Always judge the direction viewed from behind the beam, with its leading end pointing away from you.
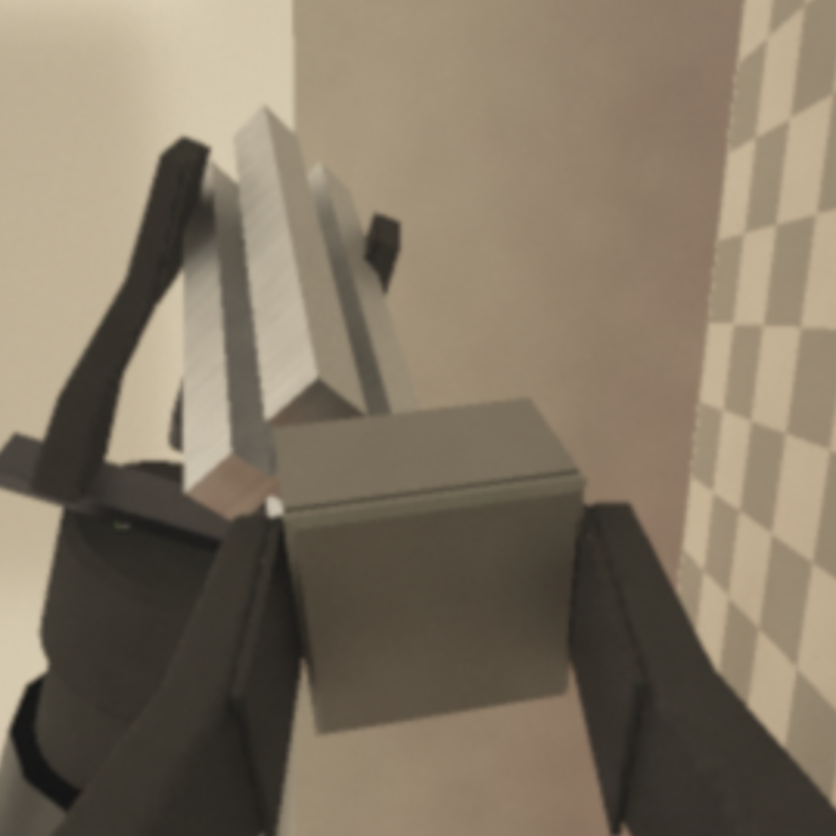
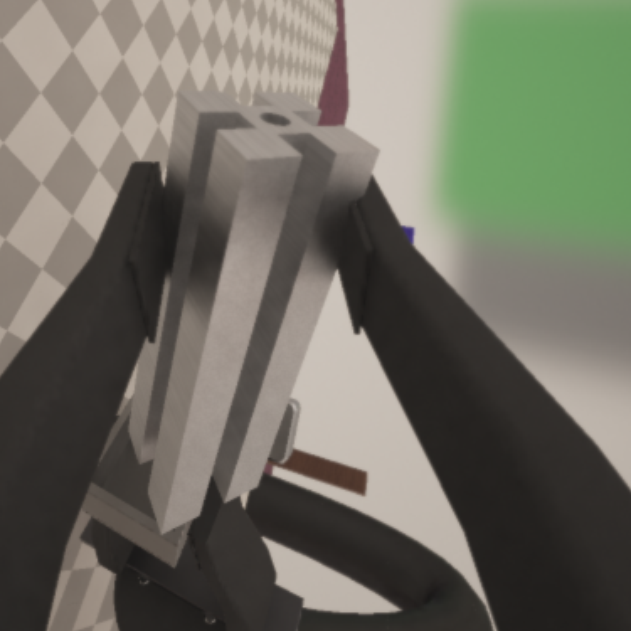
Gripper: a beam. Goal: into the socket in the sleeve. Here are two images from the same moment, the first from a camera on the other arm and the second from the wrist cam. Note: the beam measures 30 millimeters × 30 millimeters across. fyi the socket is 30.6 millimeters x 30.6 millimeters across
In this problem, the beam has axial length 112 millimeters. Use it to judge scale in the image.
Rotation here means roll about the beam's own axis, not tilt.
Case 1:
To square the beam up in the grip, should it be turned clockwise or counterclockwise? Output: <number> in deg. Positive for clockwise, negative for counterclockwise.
28.0
